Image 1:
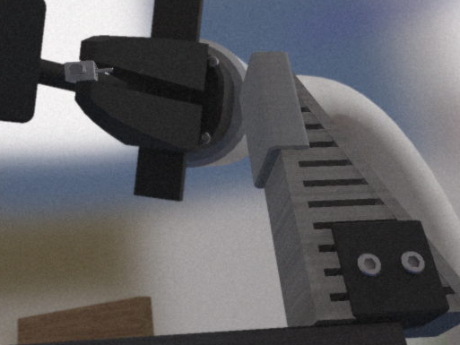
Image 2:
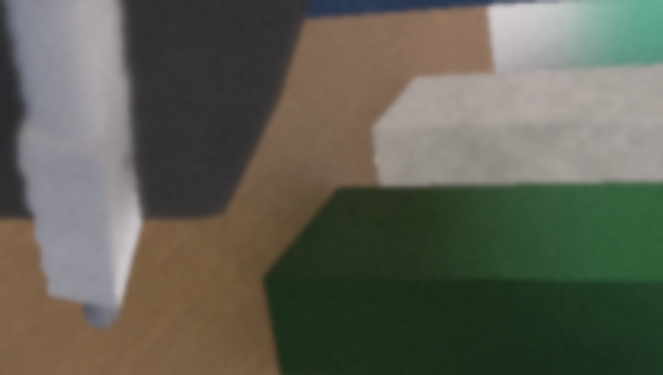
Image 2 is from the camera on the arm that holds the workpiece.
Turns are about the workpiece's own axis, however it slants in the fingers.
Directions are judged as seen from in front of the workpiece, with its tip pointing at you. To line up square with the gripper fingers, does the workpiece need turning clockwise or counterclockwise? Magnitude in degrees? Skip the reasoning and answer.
clockwise, 11°

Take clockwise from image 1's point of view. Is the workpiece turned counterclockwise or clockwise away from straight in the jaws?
counterclockwise

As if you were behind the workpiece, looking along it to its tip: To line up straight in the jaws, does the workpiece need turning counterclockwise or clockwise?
counterclockwise
